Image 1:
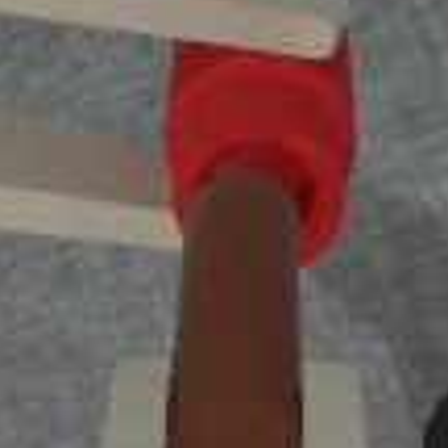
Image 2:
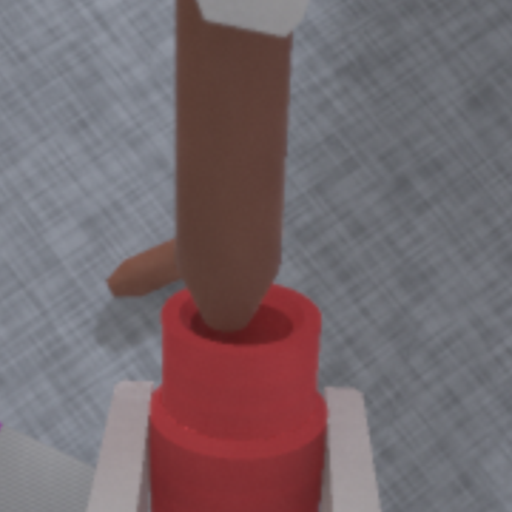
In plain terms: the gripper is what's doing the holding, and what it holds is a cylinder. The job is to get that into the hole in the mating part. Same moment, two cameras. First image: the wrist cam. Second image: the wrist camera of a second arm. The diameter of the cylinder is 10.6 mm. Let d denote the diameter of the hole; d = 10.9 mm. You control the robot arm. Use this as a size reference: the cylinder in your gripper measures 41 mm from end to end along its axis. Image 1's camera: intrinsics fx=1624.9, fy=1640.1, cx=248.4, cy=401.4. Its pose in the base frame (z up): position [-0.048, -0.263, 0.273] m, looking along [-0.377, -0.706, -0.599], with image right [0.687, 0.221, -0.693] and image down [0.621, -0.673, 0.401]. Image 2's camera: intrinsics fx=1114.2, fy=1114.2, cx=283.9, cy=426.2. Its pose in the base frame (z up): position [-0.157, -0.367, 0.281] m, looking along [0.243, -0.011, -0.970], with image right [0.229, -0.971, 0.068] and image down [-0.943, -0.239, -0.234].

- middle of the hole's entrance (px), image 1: (259, 201)
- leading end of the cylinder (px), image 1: (242, 187)
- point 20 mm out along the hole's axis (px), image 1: (257, 318)
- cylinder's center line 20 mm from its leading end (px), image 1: (238, 303)
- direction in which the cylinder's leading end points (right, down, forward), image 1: [0.01, -0.60, 0.80]
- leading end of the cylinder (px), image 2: (226, 320)
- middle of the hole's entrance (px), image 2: (241, 314)
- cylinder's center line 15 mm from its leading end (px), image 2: (230, 182)
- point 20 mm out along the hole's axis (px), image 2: (248, 127)
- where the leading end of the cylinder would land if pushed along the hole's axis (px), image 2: (226, 322)
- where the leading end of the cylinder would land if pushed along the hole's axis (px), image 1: (242, 186)

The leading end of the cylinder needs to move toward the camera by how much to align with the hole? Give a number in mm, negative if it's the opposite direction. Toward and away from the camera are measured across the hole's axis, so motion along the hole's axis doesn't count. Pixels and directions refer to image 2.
-1.7

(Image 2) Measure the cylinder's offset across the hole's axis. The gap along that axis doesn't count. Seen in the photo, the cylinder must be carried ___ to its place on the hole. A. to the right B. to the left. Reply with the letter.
A

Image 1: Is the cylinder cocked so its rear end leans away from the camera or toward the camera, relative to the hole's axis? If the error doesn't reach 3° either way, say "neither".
neither
